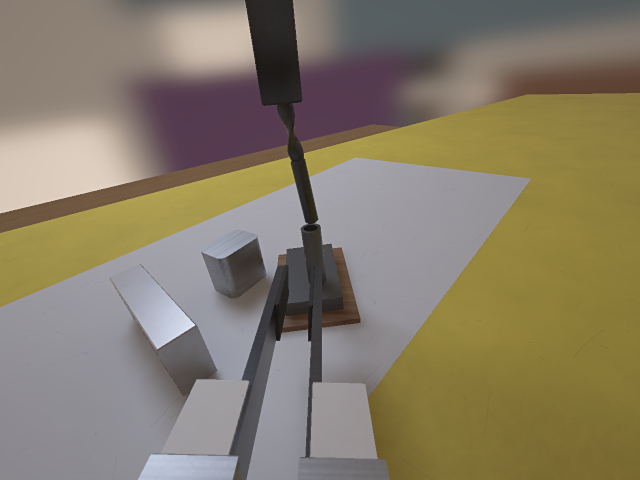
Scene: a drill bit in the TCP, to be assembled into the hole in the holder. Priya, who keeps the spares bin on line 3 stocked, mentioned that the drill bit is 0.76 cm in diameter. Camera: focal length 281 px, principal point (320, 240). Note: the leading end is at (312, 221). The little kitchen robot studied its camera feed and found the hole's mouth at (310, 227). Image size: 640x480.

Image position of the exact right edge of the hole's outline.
(317, 226)

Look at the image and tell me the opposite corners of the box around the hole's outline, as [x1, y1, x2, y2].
[303, 224, 317, 231]

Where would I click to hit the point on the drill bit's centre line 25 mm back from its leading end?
(301, 178)

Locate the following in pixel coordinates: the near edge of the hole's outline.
(311, 231)

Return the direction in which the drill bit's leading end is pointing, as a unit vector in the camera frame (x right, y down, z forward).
[0.19, 0.84, 0.50]

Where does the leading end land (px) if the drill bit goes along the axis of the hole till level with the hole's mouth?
(312, 227)

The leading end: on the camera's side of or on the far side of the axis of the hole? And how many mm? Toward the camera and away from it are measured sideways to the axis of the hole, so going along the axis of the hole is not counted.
0.7 mm to the far side

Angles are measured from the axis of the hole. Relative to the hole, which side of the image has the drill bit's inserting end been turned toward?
Right

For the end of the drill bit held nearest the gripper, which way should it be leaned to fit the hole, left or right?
right
